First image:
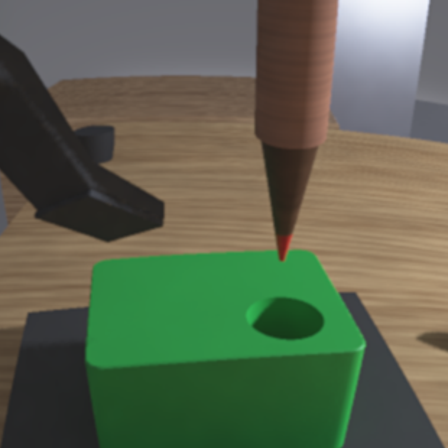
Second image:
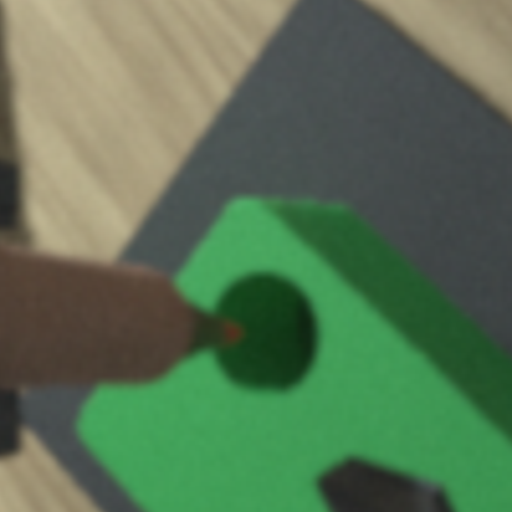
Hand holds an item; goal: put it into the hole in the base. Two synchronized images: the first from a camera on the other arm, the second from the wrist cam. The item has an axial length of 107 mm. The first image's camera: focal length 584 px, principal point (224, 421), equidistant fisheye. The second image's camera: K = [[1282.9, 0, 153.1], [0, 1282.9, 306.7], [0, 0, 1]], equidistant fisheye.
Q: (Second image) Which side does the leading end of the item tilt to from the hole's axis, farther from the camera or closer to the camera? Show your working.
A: If it were straight, the item would be seen about 30° from end-on
It's seen about 22° from end-on
Its tail end leans 30 - 22 = 8° closer to the camera, so its leading end points farther from the camera
Answer: farther
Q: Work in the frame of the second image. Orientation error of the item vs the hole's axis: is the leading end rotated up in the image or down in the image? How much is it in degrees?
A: down, 4°
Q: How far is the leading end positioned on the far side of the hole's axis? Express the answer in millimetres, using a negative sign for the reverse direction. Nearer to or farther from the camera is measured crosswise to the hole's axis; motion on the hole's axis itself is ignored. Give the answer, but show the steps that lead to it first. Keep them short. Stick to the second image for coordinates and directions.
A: The second image: leading end at (235, 333), hole at (263, 333)
The first image: leading end at (281, 259), hole at (285, 317)
Let g be the gap along the axis, d the offset away from the second image's camera, and s the offset downward in the second image
s ≈ -0.6 mm
In the second image it looks 4.6 mm out along the axis: 0.48 g + 0.88 d = 4.6
In the first image it looks 15.5 mm out along the axis: 0.84 g + 0.49 d + 0.24 s = 15.5
Solving: g = 22.8 mm, d = -7.2 mm
Answer: -7.2
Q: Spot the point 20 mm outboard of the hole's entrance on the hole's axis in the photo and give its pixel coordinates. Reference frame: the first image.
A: (291, 258)
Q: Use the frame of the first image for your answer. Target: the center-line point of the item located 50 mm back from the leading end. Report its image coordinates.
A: (293, 84)
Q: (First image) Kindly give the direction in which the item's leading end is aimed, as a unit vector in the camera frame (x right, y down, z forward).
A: [0.01, 0.60, 0.80]
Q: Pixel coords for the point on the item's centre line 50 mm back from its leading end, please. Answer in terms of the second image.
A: (96, 323)
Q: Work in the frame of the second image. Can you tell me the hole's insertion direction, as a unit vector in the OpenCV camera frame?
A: [0.55, -0.04, 0.84]
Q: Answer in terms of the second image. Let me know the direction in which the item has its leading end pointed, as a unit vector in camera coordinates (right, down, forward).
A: [0.42, 0.05, 0.90]
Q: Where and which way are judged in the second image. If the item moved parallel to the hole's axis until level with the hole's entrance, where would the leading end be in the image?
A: (297, 326)
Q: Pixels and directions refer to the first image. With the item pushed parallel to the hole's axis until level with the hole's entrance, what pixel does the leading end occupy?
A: (275, 328)
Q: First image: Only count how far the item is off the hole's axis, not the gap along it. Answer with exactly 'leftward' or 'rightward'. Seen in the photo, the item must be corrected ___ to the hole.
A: rightward
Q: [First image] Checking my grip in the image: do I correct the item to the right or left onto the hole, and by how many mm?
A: Right, 2.7 mm
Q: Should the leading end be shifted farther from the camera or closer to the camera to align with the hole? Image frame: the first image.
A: farther
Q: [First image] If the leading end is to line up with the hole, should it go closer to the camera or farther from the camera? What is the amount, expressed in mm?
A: farther, 6.7 mm
